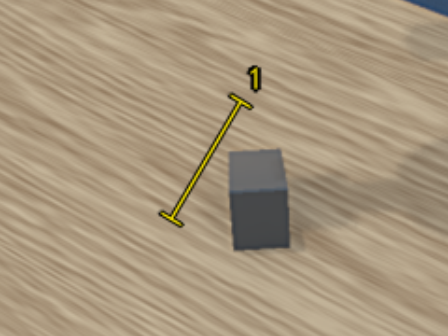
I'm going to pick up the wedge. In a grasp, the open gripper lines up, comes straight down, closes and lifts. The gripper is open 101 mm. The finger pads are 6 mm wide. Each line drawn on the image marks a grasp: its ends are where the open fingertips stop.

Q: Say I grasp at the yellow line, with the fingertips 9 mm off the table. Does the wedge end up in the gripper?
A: No.
